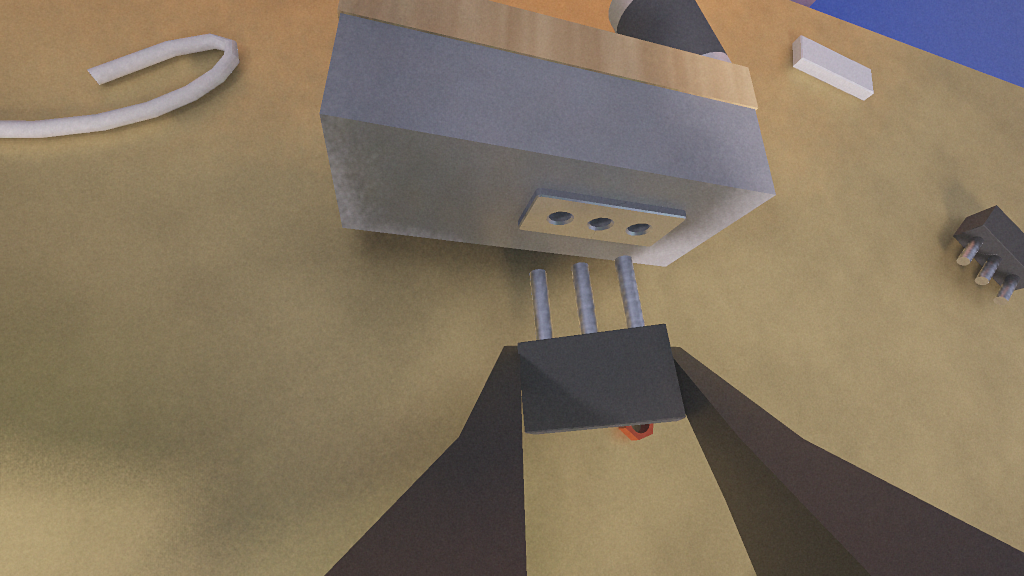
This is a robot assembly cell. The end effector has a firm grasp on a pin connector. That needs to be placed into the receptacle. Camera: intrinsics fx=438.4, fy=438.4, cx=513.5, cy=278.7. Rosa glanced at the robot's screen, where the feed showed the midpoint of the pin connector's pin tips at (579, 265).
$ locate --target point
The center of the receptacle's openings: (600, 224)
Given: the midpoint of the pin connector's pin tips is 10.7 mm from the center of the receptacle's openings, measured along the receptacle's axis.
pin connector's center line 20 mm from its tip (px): (589, 334)
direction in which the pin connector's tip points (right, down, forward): [-0.08, -0.92, 0.37]
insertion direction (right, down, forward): [0.01, -0.93, 0.36]
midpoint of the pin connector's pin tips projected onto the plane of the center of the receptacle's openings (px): (577, 231)
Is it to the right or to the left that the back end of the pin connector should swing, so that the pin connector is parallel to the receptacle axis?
left
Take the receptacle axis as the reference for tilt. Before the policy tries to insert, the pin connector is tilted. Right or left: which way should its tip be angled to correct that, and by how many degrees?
Right, 5 degrees
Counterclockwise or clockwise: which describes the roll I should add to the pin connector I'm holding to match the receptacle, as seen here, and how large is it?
Clockwise, 27°.
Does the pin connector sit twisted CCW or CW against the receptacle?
It sits twisted 27° CCW.
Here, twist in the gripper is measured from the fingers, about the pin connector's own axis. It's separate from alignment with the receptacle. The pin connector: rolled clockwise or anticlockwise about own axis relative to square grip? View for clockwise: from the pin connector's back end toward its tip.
anticlockwise
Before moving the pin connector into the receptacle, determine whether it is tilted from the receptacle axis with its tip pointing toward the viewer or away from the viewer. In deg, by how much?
0°
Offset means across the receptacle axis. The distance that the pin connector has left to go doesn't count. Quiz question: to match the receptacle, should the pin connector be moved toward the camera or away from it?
Toward it
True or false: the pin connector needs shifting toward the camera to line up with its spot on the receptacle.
True
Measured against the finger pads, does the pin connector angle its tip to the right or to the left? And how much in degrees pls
5° left
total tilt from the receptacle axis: 5°
